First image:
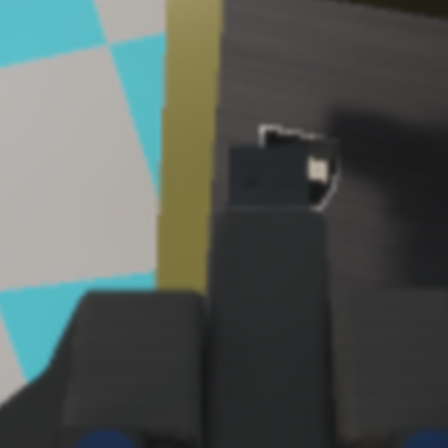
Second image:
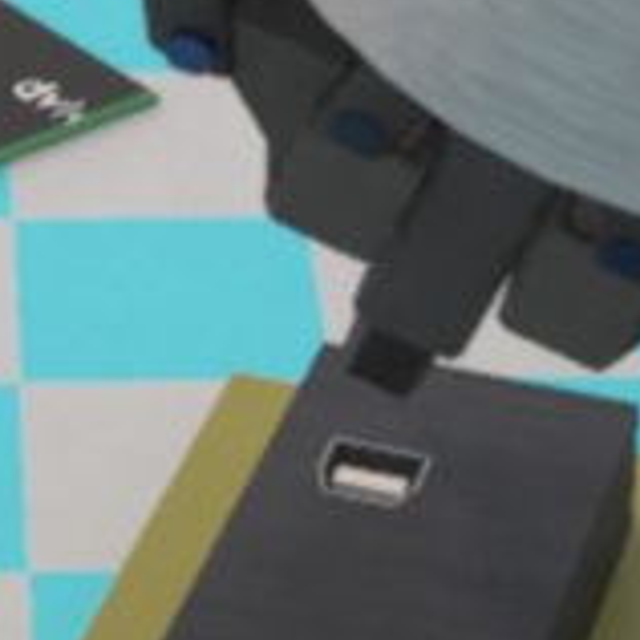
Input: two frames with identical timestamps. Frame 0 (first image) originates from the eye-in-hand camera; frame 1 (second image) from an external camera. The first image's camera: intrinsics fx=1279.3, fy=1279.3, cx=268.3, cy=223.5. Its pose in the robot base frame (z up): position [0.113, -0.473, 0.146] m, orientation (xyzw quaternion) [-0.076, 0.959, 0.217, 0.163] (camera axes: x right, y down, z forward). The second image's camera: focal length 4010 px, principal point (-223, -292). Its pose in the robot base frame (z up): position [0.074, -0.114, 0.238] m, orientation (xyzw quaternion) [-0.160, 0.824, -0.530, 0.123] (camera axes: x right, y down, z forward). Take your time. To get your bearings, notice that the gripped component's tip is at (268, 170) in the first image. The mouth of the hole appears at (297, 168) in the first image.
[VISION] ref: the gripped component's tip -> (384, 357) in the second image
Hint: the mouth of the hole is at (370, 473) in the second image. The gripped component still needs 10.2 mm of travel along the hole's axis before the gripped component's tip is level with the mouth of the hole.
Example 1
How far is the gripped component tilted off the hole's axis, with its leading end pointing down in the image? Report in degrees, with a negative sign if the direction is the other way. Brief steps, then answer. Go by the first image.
Leading end at (268, 170)
30 mm back along its center line: (268, 403)
If it were straight, that would be at (144, 298)
The difference has a component of 104.5 px down in the image
At about 10.21 px/mm, that's 104.5 / 10.21 = 10.2 mm
Its rear end leans asin(10.2 / 30) = 20° that way, so its leading end points up in the image
Answer: -20
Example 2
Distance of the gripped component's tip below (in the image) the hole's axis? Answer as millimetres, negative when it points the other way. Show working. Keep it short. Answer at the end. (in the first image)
Leading end at (268, 170), hole at (297, 168)
Gap along the axis ≈ 10.2 mm
Pushed straight in, it lands at (300, 137)
Its miss has a component of 31.5 px up in the image
Scale that way ≈ 8.41 px/mm
Offset = 31.5 / 8.41 = 3.7 mm
Answer: -3.7
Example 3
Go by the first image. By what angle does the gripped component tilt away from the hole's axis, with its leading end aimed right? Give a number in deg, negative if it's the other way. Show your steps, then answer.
Leading end at (268, 170)
30 mm back along its center line: (268, 403)
If it were straight, that would be at (144, 298)
The difference has a component of 108.0 px right
At about 11.06 px/mm, that's 108.0 / 11.06 = 9.8 mm
Its rear end leans asin(9.8 / 30) = 19° that way, so its leading end points left
Answer: -19
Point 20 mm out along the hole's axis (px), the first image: (231, 241)
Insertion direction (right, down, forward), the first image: [0.35, -0.39, 0.85]
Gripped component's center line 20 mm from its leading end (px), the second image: (449, 240)
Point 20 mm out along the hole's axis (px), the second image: (376, 287)
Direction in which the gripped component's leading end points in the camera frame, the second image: [-0.17, 0.64, 0.75]
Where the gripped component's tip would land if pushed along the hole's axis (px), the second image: (381, 450)
